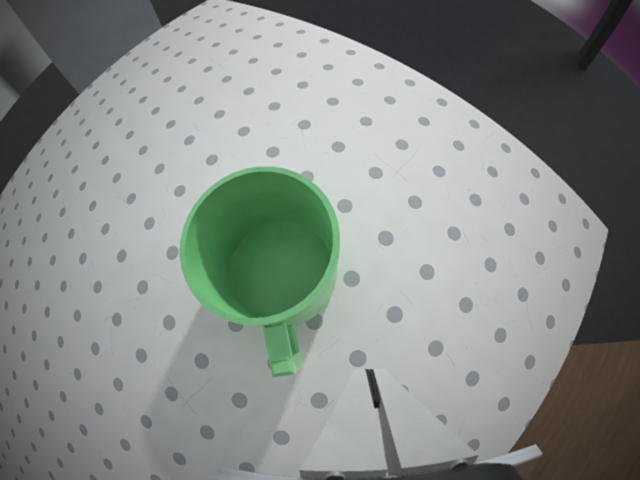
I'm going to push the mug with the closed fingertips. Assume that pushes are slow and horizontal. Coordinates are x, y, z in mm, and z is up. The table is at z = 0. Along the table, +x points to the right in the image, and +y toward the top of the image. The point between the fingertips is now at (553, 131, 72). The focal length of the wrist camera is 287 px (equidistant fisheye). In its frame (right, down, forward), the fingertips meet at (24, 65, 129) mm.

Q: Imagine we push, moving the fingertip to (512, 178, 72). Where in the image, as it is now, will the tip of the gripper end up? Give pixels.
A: (285, 280)

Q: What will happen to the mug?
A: It slides along with almost no turn.

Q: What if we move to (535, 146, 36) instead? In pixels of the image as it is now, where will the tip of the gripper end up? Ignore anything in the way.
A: (331, 341)

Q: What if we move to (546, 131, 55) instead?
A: (350, 368)

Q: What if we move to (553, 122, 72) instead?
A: (368, 389)
